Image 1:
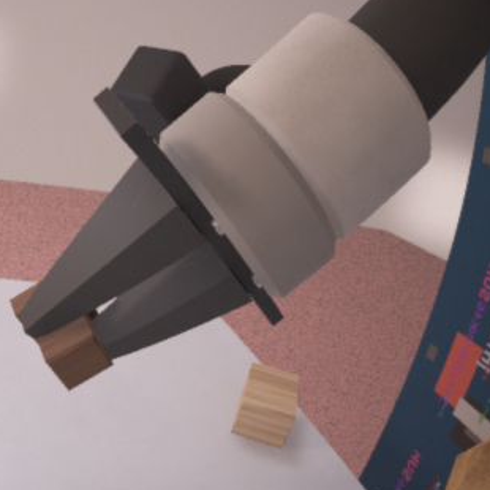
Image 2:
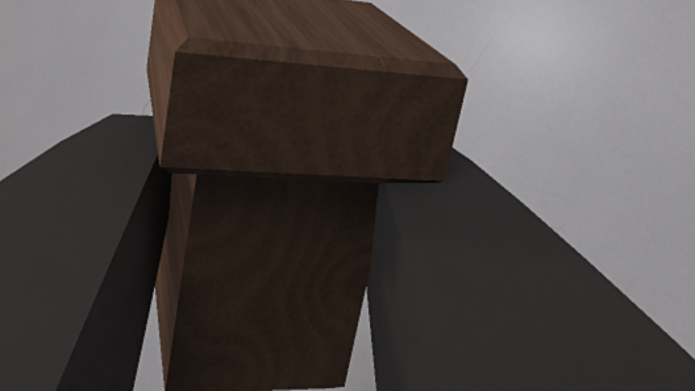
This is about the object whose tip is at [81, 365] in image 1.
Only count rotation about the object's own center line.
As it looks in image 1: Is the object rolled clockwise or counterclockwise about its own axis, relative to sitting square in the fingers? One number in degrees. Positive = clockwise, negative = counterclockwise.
13
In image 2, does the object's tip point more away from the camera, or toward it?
away
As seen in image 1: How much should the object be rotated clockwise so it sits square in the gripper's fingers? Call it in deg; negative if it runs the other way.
-13
